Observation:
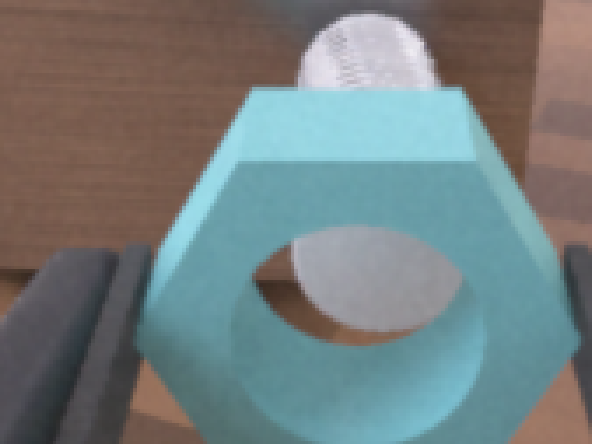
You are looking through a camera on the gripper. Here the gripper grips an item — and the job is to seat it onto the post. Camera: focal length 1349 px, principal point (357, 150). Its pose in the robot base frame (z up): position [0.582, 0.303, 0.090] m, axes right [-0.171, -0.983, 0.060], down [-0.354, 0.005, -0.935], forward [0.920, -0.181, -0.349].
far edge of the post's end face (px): (392, 331)

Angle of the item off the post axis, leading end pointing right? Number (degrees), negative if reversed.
2

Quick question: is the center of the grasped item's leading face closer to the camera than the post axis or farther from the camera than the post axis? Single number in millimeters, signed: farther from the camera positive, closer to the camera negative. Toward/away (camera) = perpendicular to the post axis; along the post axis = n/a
-5.7
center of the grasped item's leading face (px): (357, 248)
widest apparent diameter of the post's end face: 176 px
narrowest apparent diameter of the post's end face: 159 px
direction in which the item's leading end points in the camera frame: [0.00, -0.38, 0.93]

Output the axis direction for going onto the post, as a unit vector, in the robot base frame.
[0.99, -0.15, 0.00]

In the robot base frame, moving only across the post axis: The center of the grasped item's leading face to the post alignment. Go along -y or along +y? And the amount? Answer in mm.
3.5 mm -y

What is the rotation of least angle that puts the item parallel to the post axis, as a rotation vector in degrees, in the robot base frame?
[0, 2, 1]

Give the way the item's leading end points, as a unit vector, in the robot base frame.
[0.98, -0.17, 0.03]
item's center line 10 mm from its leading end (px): (357, 300)
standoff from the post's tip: 10.7 mm
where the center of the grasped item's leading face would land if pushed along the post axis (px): (354, 204)
